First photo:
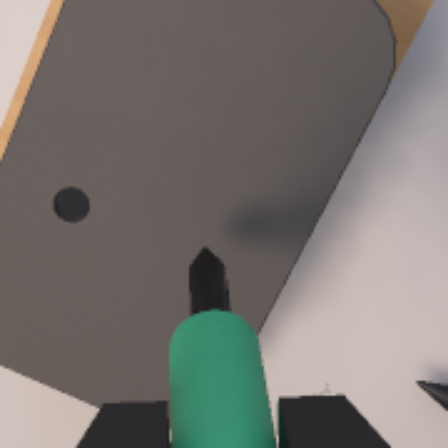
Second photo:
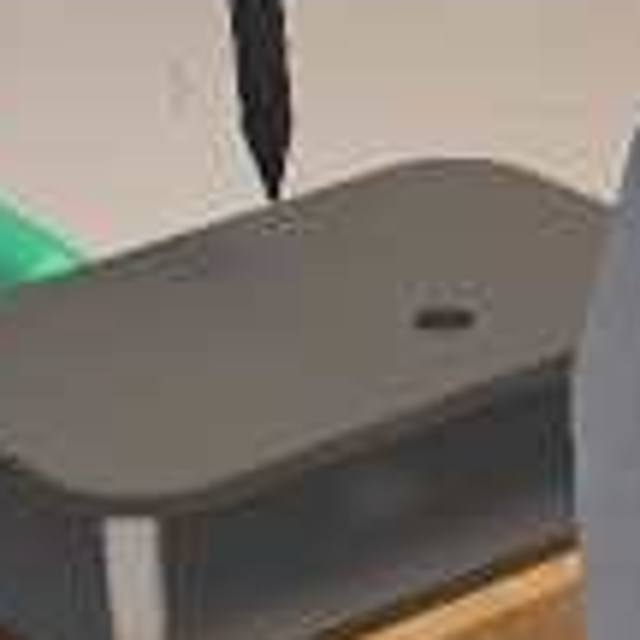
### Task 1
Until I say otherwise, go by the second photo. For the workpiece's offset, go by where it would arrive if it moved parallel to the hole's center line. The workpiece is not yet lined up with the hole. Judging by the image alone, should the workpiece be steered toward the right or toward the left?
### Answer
Toward the right

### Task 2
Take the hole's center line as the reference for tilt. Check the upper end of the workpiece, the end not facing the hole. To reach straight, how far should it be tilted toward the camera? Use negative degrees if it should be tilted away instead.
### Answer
5°

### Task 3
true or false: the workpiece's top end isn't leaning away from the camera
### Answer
false

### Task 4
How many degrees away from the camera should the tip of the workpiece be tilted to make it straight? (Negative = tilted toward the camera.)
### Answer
5°

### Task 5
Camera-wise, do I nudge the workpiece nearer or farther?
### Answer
nearer

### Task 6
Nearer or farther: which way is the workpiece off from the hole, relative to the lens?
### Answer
Farther

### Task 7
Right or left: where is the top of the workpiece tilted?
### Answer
left
